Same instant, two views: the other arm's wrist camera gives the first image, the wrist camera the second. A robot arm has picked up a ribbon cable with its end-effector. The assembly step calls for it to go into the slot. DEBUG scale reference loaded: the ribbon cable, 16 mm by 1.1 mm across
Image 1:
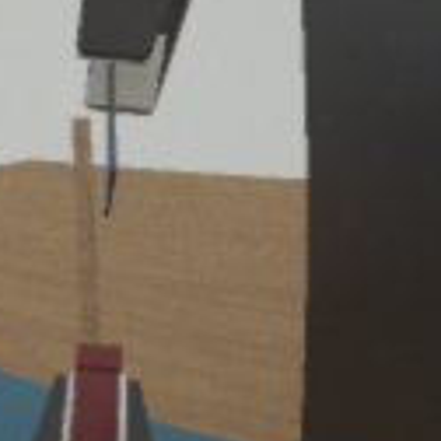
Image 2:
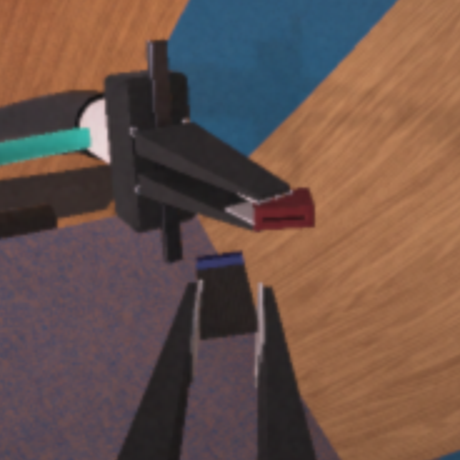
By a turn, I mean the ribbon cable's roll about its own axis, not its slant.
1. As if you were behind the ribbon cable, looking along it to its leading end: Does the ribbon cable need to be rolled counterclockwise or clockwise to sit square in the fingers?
clockwise
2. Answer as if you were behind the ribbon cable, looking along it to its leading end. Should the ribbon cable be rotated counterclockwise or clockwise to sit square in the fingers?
clockwise
